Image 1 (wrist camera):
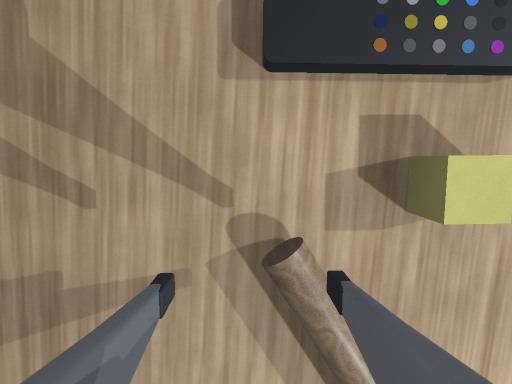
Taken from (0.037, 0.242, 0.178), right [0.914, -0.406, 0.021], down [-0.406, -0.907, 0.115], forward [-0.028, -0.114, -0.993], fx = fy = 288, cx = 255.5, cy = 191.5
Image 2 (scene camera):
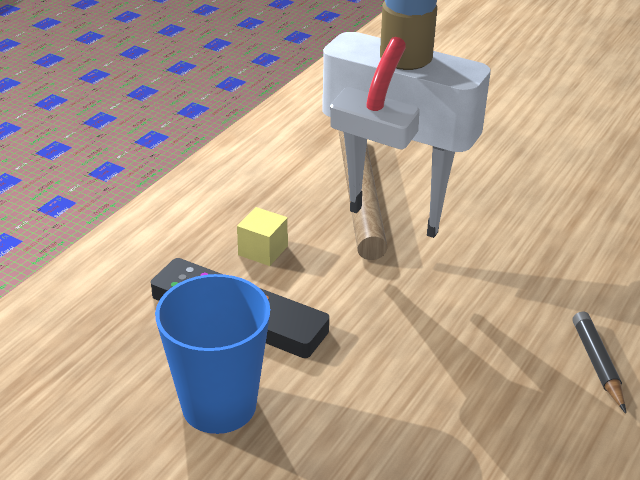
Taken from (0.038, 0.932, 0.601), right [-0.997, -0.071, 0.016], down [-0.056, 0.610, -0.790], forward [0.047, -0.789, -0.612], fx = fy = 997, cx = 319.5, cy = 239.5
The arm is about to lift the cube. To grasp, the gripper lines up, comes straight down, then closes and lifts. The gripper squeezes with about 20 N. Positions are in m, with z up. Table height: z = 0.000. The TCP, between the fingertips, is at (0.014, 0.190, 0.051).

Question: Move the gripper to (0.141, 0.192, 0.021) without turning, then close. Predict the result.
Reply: It's held firmly, and lifts cleanly.

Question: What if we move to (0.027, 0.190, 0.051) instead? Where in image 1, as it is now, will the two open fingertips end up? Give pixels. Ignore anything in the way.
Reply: (200, 273) and (351, 270)

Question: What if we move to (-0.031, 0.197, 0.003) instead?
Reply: (125, 269) and (236, 267)

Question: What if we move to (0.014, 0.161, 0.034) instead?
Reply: (207, 317) and (338, 314)

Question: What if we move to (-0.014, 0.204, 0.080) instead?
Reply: (66, 314) and (262, 310)
